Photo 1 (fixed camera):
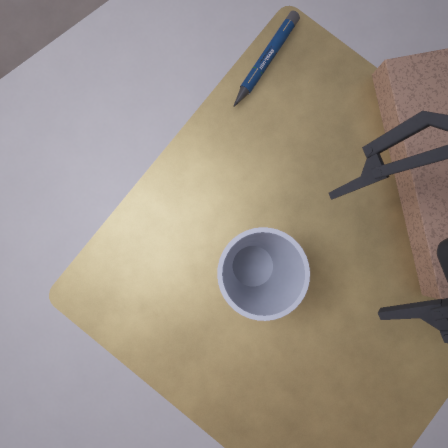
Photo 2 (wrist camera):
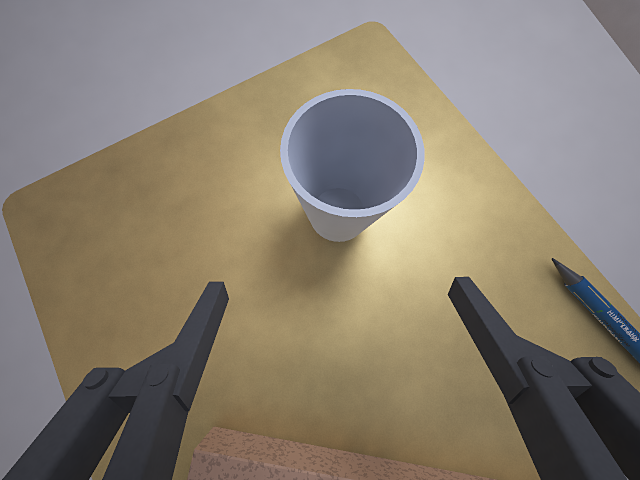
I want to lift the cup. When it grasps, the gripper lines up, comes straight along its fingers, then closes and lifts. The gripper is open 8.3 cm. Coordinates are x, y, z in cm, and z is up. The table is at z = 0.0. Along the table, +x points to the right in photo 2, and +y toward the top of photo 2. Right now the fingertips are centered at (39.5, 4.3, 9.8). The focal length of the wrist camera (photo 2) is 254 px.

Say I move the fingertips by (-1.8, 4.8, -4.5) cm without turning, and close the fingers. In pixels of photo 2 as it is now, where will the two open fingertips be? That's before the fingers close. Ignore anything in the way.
(230, 211) and (372, 209)

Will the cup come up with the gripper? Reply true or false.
false
